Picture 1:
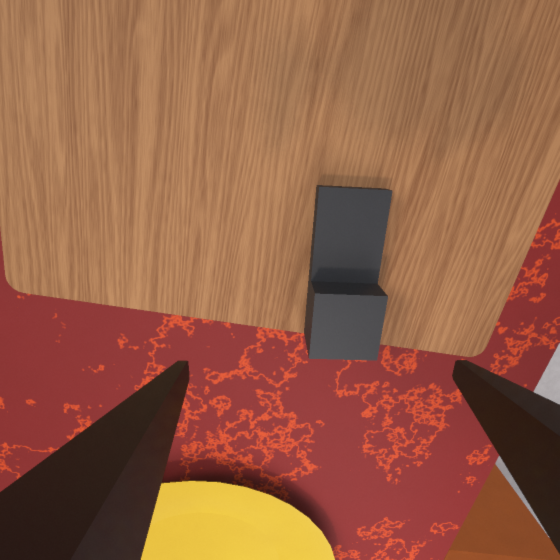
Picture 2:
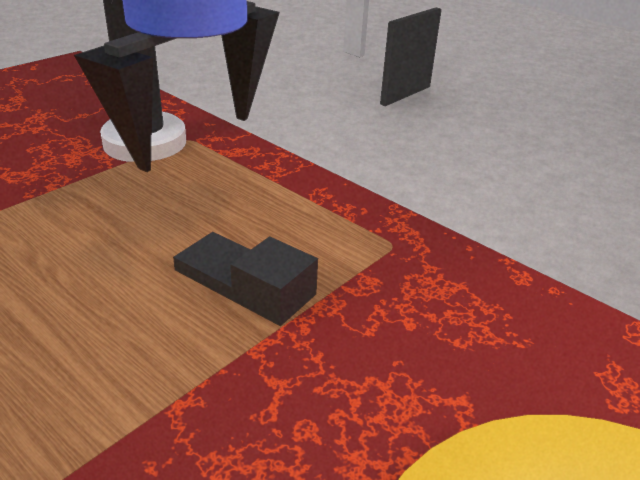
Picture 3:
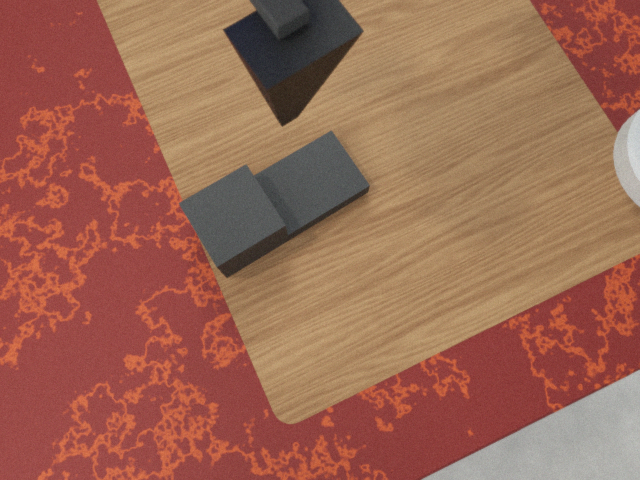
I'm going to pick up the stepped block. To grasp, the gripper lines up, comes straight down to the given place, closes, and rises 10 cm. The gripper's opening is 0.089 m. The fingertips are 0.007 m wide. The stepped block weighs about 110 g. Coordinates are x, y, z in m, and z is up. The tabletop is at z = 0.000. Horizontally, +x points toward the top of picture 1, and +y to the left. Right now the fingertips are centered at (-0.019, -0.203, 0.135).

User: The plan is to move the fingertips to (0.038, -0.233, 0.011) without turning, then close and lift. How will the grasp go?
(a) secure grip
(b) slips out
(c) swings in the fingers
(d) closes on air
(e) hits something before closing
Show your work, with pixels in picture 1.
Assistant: Open fingertips: (274, 170) and (417, 172)
Their height above the table: 0.011 m
Way in: clear.
Between the pads: nothing. They close 0.005 m to the side of it.
Answer: d

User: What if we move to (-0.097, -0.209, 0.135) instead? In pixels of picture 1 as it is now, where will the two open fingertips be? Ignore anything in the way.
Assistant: (221, 529) and (435, 525)
